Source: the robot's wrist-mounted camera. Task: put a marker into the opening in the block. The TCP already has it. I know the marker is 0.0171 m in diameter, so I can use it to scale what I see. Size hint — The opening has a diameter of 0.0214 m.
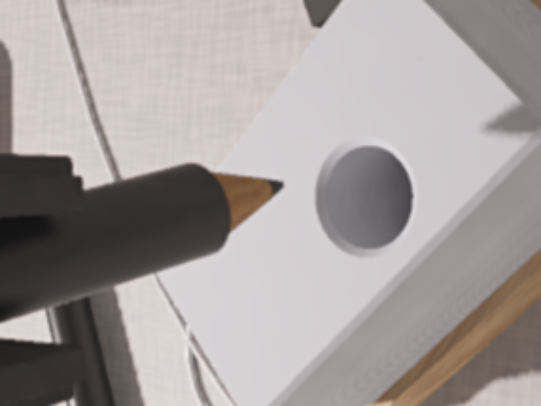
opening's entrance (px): [363, 197]
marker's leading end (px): [281, 184]
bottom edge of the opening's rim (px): [363, 249]
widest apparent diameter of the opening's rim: 105 px
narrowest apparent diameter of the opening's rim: 88 px
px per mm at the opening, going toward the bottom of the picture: 4.9
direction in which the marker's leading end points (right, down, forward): [0.82, -0.21, 0.53]
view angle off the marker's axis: 46°
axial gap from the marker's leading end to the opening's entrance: 24.6 mm
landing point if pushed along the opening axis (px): [362, 183]
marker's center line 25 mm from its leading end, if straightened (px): [185, 185]
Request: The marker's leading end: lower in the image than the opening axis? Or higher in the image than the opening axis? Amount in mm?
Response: 2.7 mm higher
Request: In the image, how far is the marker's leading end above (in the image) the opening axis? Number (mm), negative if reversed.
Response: 2.7
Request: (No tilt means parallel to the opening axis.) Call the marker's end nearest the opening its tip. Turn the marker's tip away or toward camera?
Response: away
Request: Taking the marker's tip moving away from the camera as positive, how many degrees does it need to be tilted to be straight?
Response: 5°
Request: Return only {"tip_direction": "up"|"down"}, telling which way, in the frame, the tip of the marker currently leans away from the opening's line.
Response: {"tip_direction": "up"}
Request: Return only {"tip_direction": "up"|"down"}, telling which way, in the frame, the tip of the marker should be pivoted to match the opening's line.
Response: {"tip_direction": "down"}
